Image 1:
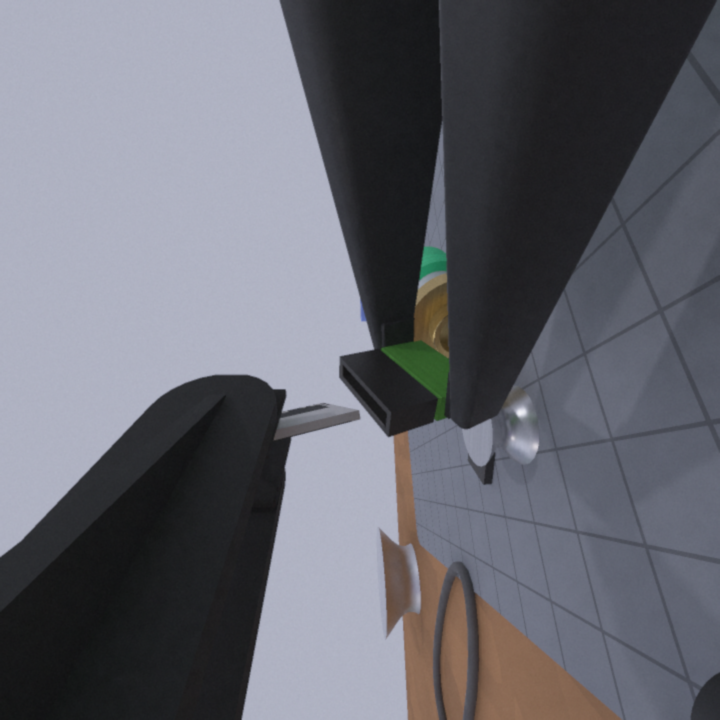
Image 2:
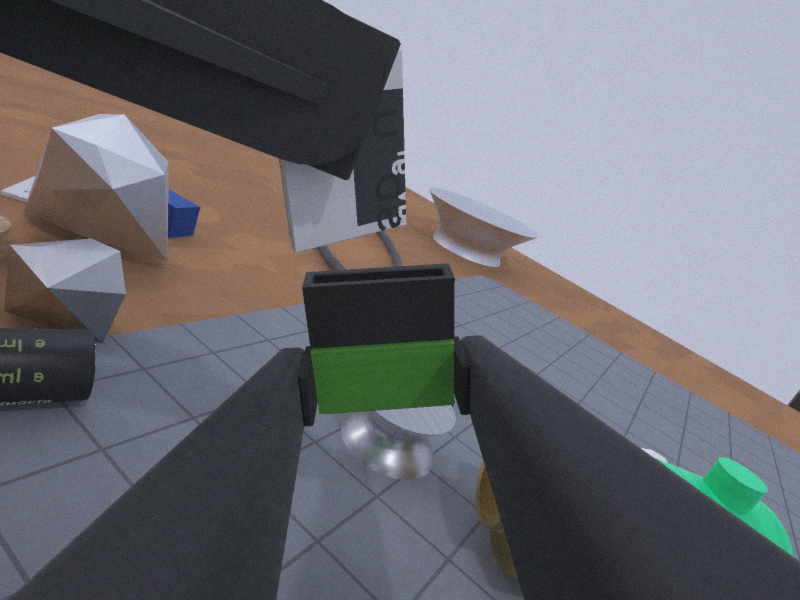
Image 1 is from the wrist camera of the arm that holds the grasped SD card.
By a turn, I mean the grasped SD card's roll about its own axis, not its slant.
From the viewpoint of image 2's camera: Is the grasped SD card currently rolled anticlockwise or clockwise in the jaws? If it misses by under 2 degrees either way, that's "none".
anticlockwise
